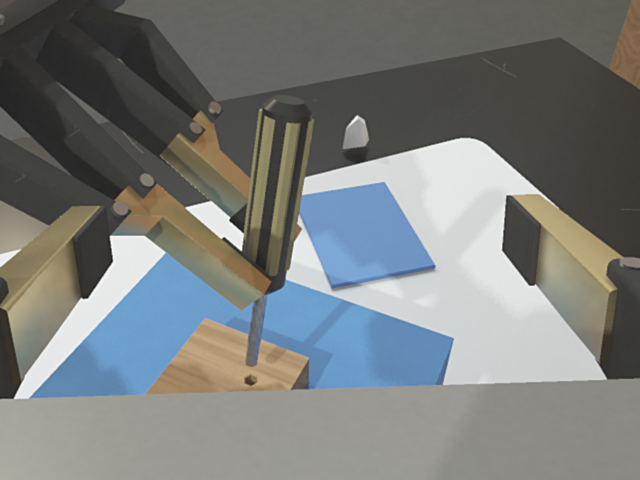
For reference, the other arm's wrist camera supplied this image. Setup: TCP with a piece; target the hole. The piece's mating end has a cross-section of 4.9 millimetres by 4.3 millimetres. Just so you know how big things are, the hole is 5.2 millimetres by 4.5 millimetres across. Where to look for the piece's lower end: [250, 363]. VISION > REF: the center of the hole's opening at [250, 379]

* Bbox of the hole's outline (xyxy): [245, 374, 256, 385]
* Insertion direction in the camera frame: [-0.03, 0.75, 0.66]
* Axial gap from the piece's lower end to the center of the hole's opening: 8.6 mm
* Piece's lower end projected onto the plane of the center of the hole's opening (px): [251, 377]
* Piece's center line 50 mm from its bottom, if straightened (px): [244, 269]

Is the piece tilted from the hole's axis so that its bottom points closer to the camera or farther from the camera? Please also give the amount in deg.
Closer, 14 degrees

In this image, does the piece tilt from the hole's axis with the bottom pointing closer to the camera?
Yes

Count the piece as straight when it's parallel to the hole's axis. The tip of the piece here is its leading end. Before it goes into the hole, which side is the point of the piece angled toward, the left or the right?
It's angled toward the left.

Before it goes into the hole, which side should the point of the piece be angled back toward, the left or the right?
It should be angled back toward the right.
